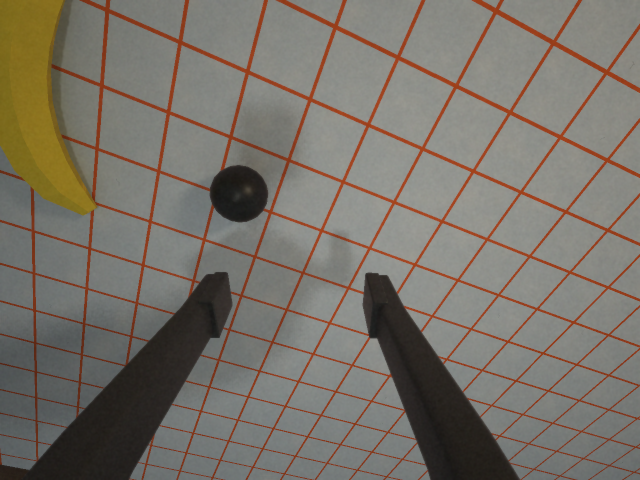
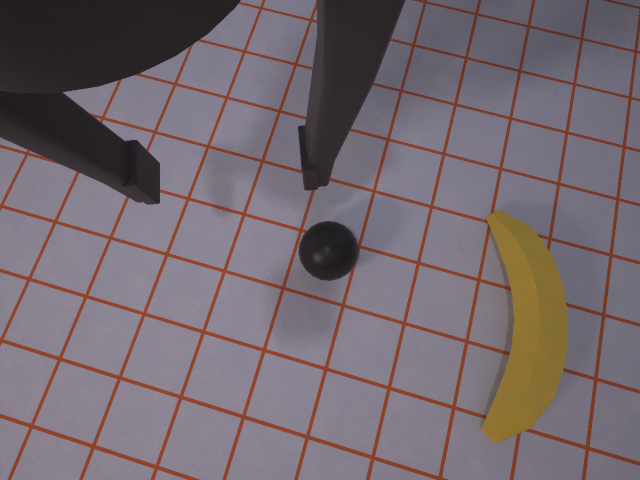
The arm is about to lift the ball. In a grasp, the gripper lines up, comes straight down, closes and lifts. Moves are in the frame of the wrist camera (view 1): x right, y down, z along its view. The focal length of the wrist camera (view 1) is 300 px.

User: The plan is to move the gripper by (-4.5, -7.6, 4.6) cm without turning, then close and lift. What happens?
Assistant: It slips out as the fingers close.

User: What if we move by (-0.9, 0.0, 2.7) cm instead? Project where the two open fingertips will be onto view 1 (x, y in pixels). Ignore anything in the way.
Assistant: (228, 281) and (341, 282)

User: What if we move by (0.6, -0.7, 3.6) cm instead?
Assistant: (257, 268) and (364, 268)

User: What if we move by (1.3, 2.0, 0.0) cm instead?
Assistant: (256, 329) and (389, 330)

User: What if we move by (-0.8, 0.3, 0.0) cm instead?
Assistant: (215, 296) and (348, 296)

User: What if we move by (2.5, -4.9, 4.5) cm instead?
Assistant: (289, 201) and (391, 201)

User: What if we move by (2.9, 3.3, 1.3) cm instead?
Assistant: (291, 347) and (413, 347)

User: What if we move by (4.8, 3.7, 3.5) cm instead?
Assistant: (326, 340) and (433, 340)

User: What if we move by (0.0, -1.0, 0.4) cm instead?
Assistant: (233, 268) and (362, 268)
